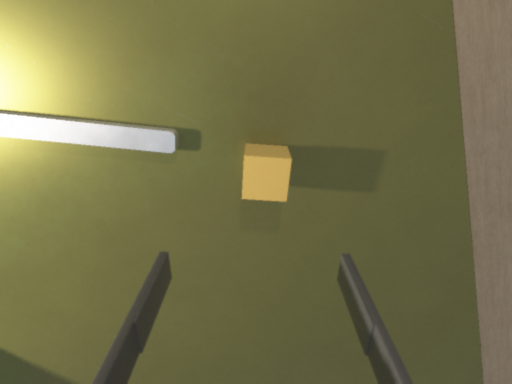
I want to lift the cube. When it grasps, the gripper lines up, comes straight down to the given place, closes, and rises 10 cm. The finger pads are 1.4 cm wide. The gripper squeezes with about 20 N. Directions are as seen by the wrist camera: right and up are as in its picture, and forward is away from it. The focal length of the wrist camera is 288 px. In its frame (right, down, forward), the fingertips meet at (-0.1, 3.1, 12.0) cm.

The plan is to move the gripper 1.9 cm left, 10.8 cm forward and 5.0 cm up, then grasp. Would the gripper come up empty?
Yes.

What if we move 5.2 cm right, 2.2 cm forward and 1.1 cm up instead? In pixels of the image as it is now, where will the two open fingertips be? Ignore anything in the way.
(290, 231) and (432, 233)

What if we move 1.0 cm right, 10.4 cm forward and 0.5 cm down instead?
(223, 238) and (313, 239)
